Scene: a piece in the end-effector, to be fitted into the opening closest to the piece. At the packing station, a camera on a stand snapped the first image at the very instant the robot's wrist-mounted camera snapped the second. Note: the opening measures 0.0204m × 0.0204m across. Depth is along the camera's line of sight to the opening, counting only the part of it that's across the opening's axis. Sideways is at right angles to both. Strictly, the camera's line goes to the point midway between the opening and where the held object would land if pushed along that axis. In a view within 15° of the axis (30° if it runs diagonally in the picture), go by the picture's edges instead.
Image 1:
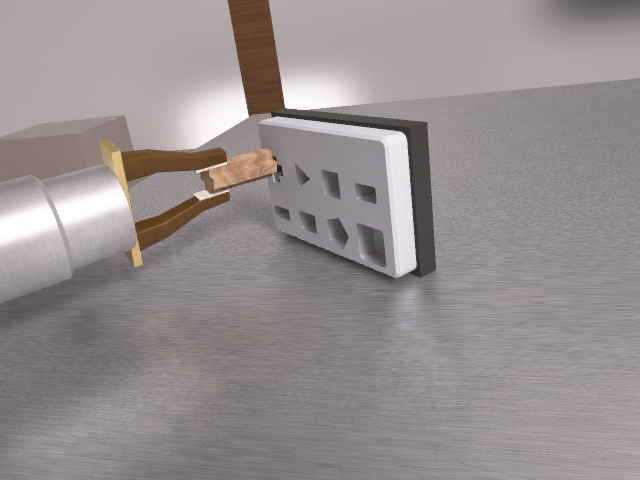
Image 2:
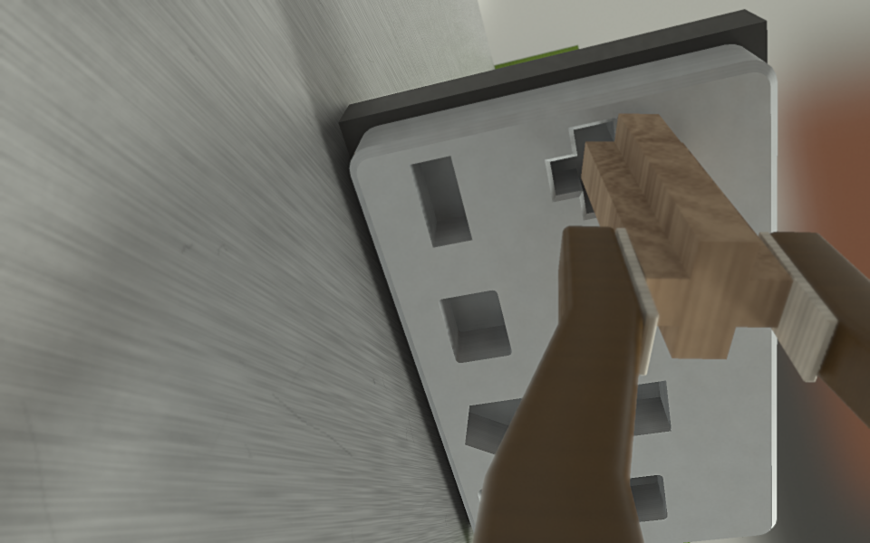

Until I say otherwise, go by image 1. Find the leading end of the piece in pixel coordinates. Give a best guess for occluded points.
(269, 162)
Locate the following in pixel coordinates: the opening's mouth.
(274, 169)
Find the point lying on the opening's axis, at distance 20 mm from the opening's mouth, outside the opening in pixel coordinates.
(252, 176)
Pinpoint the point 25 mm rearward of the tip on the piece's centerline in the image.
(241, 169)
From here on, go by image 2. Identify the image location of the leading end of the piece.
(631, 160)
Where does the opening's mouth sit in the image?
(599, 171)
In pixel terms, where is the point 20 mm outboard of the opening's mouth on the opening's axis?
(615, 211)
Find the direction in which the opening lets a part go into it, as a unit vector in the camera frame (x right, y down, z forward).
[0.07, -0.52, 0.85]
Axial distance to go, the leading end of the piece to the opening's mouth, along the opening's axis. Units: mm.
2 mm
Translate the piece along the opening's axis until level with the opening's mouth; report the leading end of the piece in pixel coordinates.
(629, 156)
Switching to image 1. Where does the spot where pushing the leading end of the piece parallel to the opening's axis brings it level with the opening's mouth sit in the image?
(272, 161)
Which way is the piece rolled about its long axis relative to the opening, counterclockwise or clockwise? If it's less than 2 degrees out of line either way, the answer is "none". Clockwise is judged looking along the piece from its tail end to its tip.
Clockwise
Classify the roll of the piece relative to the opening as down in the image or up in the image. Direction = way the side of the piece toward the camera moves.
Down
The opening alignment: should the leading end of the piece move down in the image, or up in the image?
Down
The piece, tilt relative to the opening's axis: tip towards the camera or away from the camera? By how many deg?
1.4 degrees away
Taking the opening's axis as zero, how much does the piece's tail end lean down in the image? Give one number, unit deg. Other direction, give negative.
-1.4
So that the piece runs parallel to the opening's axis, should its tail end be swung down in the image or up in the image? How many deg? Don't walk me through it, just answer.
1.4 degrees down
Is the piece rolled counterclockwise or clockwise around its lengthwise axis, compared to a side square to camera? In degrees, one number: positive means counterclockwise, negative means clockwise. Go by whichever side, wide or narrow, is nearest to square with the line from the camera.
-29.3
